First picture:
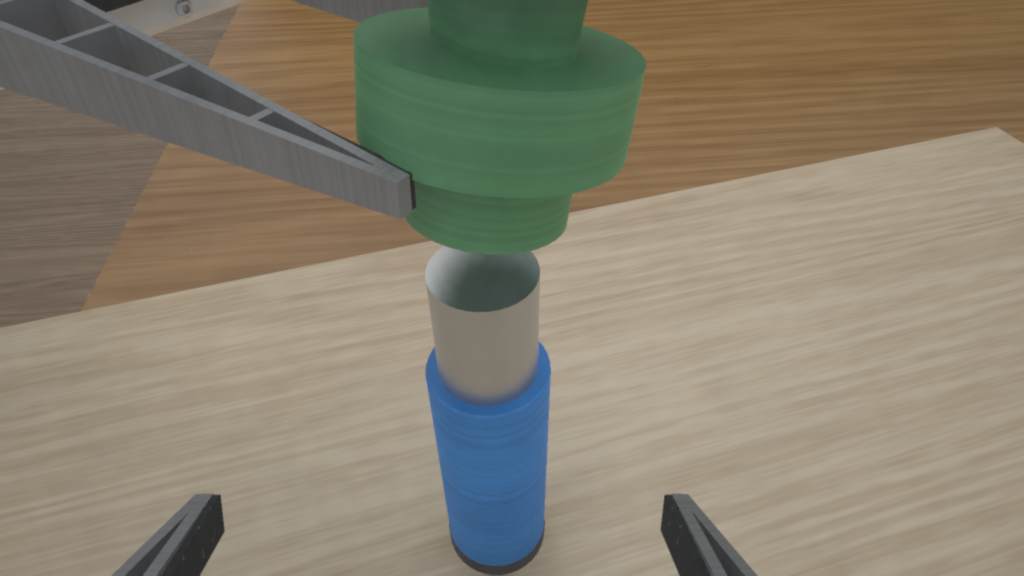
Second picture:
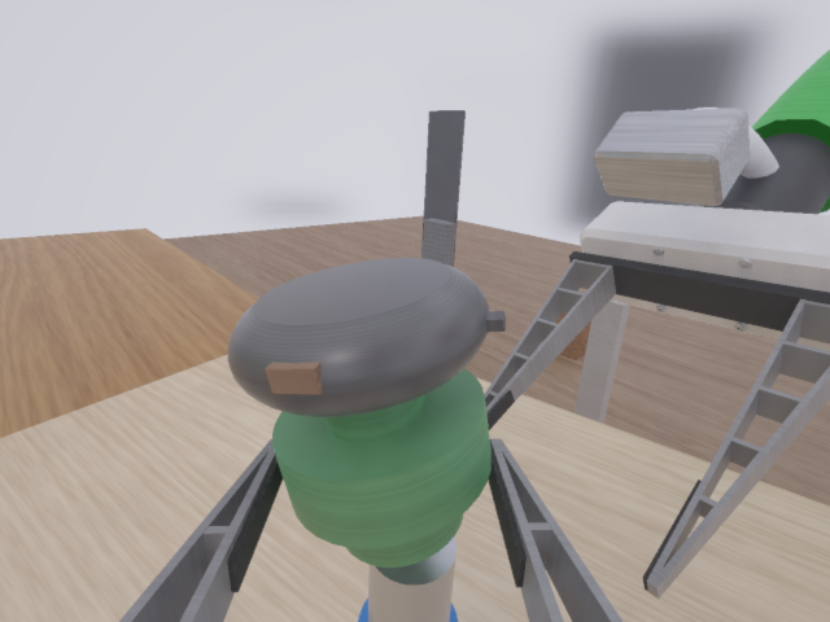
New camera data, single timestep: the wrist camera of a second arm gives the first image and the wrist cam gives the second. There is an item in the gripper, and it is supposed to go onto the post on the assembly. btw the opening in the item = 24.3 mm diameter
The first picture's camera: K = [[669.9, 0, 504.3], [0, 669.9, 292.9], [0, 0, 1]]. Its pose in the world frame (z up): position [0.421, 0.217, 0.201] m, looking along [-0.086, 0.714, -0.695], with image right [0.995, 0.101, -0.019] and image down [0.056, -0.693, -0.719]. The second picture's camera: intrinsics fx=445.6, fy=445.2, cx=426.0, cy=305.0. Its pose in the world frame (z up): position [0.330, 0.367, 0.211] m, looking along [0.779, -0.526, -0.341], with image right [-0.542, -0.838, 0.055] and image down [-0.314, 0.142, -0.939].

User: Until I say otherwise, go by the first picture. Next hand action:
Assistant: Tilt the item's top 7° left and 9° closer to the camera, pivoting on its lower end. Move the item 0.12 cm left and 0.33 cm closer to the camera. Then slide it straight on.
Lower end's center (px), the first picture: (485, 212)
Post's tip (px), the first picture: (482, 271)
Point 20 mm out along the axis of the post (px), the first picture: (477, 189)
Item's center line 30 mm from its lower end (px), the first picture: (500, 53)
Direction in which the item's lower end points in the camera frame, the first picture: [-0.10, 0.82, 0.57]
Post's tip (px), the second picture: (413, 544)
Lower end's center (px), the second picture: (402, 511)
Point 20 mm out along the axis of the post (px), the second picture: (416, 484)
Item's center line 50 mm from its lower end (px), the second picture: (364, 333)
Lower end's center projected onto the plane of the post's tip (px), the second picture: (400, 548)
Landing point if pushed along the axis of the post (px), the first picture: (487, 260)
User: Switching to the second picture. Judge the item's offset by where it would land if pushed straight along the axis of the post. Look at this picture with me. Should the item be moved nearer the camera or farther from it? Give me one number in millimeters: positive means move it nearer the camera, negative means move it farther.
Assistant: -1.3 mm
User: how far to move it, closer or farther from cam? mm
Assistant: farther, 1.3 mm
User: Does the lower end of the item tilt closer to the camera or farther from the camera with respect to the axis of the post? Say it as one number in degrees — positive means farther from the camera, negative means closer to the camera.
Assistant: 0
